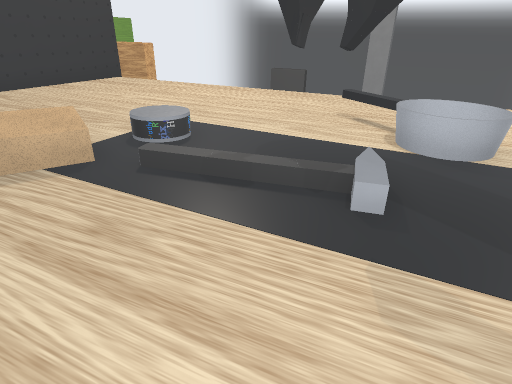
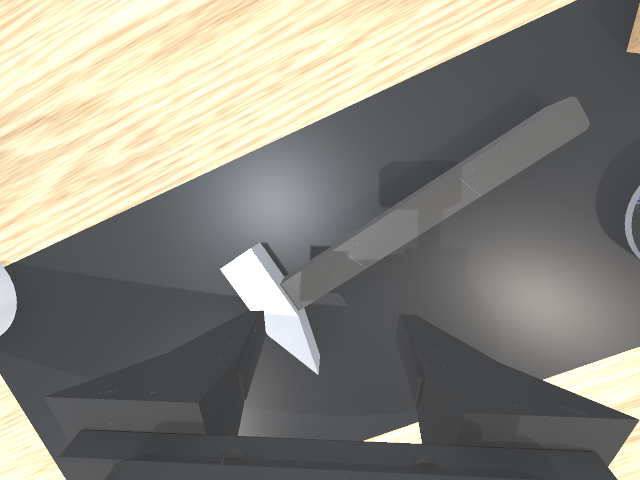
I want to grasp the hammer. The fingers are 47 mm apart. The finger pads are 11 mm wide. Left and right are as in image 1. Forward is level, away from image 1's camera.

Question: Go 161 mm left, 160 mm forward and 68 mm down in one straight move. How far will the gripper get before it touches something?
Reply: All the way
